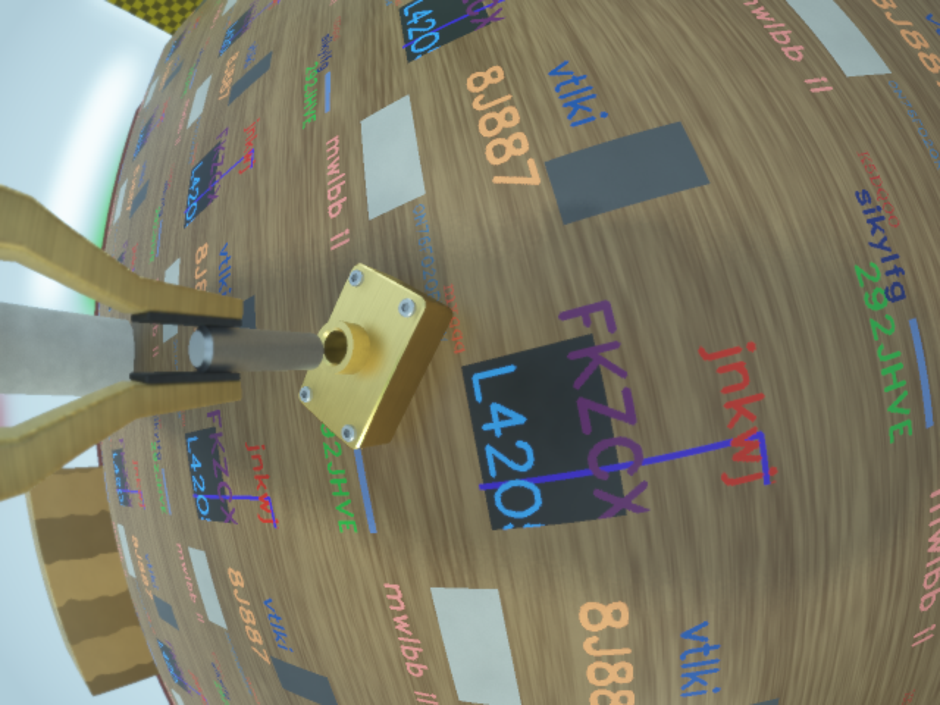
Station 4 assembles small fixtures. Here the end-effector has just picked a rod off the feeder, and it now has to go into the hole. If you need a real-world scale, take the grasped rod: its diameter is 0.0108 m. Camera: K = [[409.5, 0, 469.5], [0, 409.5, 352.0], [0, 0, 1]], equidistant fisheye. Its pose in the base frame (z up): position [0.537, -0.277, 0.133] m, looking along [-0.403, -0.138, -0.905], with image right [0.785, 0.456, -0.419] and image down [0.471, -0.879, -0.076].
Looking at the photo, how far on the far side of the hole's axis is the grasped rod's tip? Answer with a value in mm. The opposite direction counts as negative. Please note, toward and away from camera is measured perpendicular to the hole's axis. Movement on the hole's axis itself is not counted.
-9.9
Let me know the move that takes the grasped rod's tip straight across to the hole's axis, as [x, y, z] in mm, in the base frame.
[-10.0, -1.8, 0.0]
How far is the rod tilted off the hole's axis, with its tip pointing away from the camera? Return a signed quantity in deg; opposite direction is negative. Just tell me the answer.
2.8
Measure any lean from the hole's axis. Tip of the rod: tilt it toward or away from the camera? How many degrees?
Toward, 2.8°
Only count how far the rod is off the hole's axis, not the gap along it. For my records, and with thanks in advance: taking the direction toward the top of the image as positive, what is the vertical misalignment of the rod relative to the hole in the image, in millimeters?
-2.3 mm
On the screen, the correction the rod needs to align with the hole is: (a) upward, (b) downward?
(a) upward
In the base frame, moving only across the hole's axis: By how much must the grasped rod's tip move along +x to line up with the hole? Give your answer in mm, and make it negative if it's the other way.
-10.0
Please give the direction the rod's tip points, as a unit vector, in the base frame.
[-0.07, 0.03, -1.00]
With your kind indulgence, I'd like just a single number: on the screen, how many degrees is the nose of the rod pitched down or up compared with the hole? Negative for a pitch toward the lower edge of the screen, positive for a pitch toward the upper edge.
+3.4°
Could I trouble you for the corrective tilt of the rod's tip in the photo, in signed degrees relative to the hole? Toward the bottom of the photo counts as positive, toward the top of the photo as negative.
+3.4°
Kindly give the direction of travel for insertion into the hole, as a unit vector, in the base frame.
[0.00, 0.00, -1.00]
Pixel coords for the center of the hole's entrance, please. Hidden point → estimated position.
(333, 346)
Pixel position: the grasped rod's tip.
(313, 351)
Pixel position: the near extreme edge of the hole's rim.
(345, 348)
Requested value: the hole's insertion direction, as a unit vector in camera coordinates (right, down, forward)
[0.42, 0.08, 0.90]
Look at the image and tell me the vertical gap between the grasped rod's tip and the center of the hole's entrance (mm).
18.4 mm
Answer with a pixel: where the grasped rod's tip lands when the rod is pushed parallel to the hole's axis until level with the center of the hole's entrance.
(353, 355)
